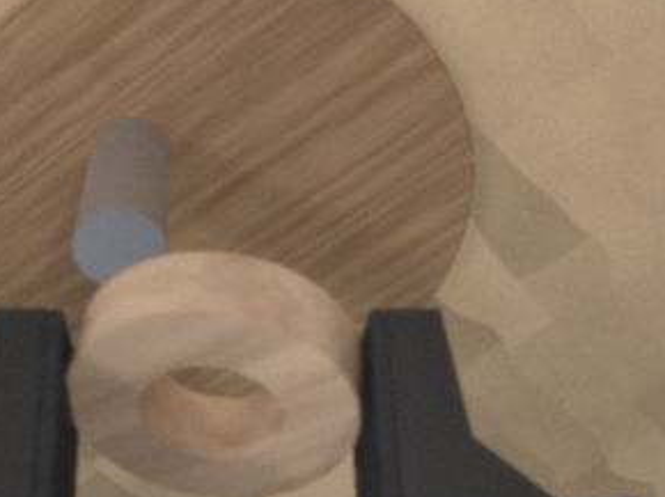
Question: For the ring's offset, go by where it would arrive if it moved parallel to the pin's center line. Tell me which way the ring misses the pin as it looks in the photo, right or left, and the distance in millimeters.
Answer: Right, 14 millimeters
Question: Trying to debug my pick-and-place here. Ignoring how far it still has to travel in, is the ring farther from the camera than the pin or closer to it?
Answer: Closer
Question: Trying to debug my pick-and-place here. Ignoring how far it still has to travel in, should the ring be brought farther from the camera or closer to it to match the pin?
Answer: Farther
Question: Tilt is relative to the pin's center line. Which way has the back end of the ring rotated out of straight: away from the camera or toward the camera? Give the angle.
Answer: Away from the camera, 10.4°
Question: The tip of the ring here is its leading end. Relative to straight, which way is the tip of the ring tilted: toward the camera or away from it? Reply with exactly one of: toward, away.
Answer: toward
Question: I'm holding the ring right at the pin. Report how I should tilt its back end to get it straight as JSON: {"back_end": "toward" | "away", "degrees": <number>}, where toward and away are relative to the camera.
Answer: {"back_end": "toward", "degrees": 10.4}
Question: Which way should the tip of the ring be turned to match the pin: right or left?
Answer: Left
